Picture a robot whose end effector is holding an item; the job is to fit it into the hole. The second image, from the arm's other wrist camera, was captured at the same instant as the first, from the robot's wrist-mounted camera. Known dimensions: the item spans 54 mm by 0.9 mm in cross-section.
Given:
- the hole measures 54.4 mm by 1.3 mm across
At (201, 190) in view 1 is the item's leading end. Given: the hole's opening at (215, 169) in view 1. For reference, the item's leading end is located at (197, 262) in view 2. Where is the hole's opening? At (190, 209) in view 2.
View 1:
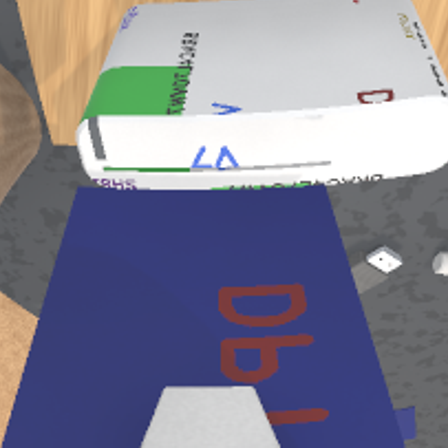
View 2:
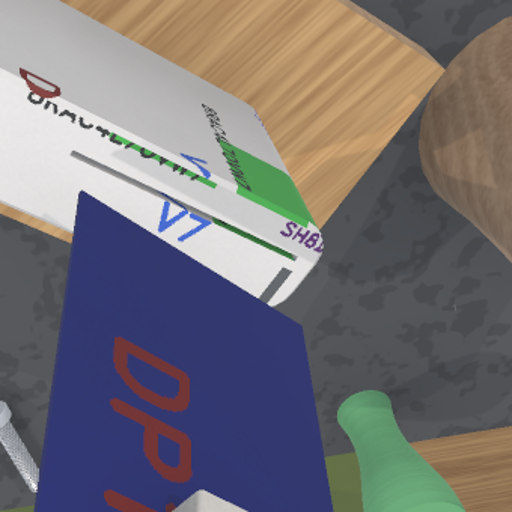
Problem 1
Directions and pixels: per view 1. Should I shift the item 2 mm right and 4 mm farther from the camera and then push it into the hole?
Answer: Not yet. Swing the item's tail end 4 deg left and 8 deg farther from the camera, pivoting on its tip. Twist it 5 deg counterclockwise, as seen from its tail end. Then make that move, and slide it straight in.
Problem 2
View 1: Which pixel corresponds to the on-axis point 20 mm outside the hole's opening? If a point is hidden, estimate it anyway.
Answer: (208, 228)
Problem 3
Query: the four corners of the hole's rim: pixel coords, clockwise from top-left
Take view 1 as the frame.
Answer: (106, 167), (326, 161), (326, 165), (107, 170)
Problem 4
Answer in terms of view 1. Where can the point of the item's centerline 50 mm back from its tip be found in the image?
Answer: (201, 361)
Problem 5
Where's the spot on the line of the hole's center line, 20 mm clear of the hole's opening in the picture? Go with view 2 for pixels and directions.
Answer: (209, 266)
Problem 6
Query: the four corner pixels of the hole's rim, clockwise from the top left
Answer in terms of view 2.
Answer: (77, 152), (294, 255), (291, 259), (74, 157)
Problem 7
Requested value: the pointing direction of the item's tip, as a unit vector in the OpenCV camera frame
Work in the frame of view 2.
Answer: [-0.02, -0.60, 0.80]
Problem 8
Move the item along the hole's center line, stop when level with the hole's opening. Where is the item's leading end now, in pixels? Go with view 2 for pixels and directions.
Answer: (186, 228)
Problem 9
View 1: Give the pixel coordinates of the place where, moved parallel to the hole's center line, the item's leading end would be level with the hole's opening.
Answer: (205, 156)
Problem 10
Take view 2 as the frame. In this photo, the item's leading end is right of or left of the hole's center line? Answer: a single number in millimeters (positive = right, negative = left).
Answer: -2
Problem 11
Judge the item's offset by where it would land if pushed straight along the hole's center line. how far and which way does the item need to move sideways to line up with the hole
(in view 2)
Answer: 2 mm right
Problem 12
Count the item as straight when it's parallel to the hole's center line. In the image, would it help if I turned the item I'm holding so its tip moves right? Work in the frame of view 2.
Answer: No
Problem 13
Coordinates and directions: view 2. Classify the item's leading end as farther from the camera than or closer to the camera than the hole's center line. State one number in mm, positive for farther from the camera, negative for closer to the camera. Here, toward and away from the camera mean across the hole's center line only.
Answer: 4
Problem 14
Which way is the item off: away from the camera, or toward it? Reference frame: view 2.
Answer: away
